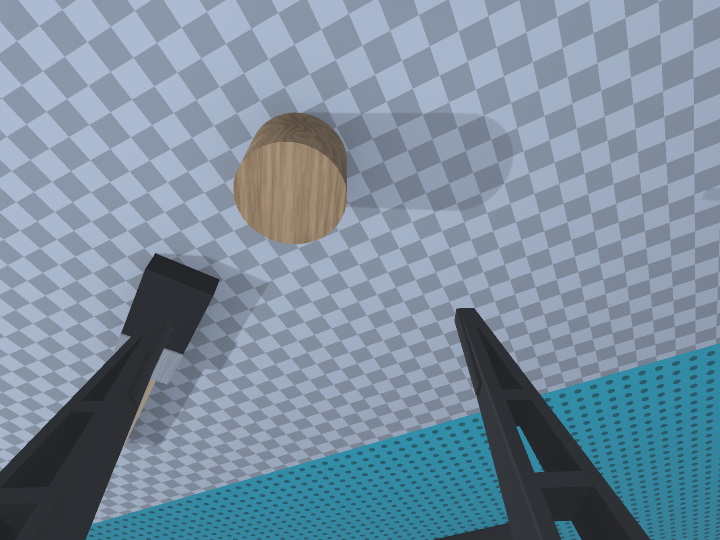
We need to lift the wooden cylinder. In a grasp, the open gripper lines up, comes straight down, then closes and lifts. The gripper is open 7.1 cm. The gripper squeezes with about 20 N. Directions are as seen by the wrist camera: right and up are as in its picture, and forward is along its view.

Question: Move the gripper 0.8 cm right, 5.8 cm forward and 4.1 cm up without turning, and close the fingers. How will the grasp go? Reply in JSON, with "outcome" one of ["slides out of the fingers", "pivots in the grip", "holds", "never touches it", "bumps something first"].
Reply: {"outcome": "bumps something first"}

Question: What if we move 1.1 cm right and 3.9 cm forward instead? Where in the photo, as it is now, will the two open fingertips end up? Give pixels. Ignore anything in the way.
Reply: (255, 307) and (462, 301)
